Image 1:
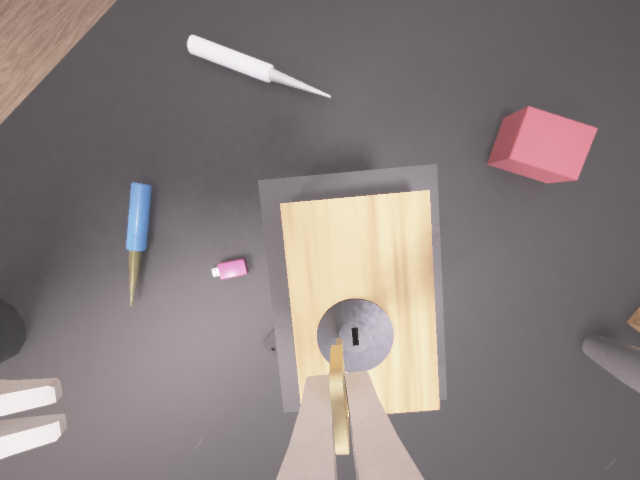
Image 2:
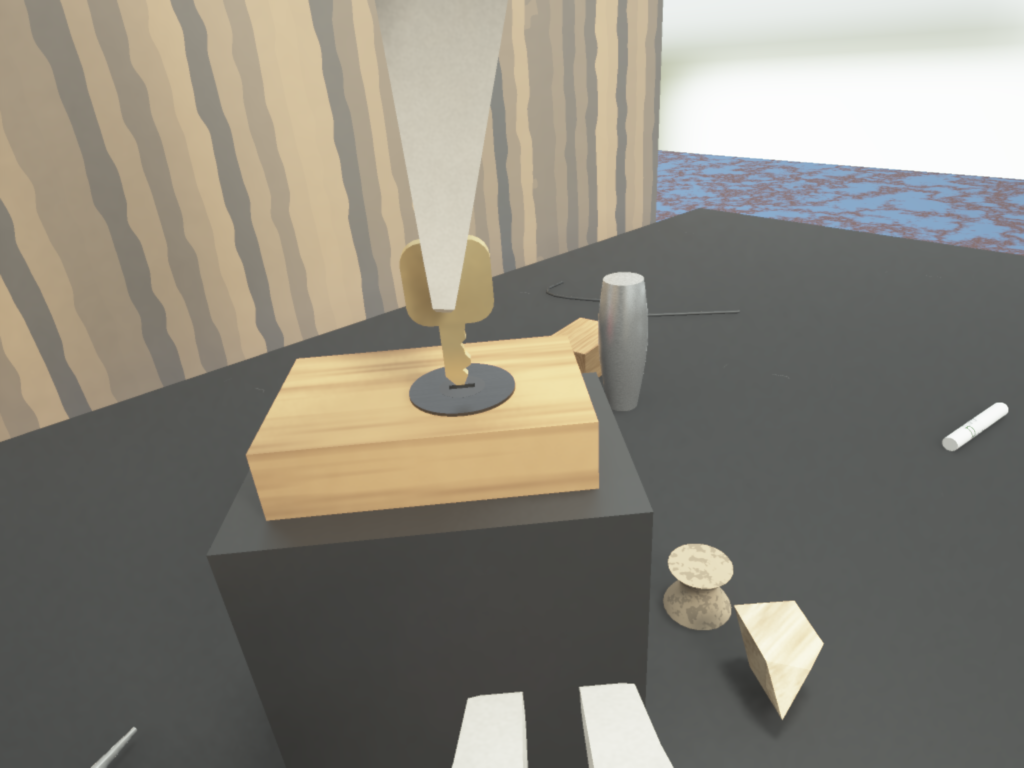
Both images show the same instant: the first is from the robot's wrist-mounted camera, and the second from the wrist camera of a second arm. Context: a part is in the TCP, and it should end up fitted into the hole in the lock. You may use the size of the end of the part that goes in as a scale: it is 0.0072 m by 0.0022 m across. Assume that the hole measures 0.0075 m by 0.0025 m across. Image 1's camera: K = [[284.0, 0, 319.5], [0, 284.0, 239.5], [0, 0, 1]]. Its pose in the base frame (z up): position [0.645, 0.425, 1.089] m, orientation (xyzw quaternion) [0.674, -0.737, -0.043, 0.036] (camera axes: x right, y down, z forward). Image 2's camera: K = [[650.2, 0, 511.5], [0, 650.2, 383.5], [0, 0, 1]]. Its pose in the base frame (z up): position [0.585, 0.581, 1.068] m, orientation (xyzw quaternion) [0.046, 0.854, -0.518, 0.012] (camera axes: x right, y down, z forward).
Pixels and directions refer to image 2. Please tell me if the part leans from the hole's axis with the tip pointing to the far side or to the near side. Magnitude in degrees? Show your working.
If it were straight, the part would be seen about 63° from end-on
It's seen about 59° from end-on
Its tail end leans 63 - 59 = 4° to the near side, so its tip points to the far side
Answer: Far side, 4 degrees
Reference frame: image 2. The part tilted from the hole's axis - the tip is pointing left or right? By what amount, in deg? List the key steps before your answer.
Tip at (460, 382)
20 mm back along its center line: (452, 316)
If it were straight, that would be at (452, 314)
The difference has a component of 0.4 px left
At about 3.87 px/mm, that's 0.4 / 3.87 = 0.1 mm
Its tail end leans asin(0.1 / 20) = 0° that way
Answer: 0 degrees
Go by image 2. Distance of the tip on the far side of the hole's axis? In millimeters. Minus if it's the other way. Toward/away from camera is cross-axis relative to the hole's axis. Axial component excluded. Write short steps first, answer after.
Image 2: tip at (460, 382), hole at (462, 386)
Image 1: tip at (339, 343), hole at (355, 336)
Let g be the gap along the axis, d the offset away from image 2's camera, and s the offset to the right in image 2
s ≈ -0.4 mm
In image 2 it looks 1.1 mm out along the axis: 0.89 g + 0.46 d = 1.1
In image 1 it looks -6.3 mm across the axis (right is positive): 0.99 d - 0.11 s = -6.3
Solving: g = 4.5 mm, d = -6.4 mm
Answer: -6.4
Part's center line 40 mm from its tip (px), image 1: (339, 422)
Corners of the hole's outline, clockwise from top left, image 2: (449, 385), (475, 383), (475, 387), (449, 389)
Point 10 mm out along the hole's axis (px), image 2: (458, 354)
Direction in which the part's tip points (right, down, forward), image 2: [0.07, 0.85, 0.52]
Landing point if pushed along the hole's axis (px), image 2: (462, 397)
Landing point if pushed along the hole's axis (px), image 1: (339, 337)
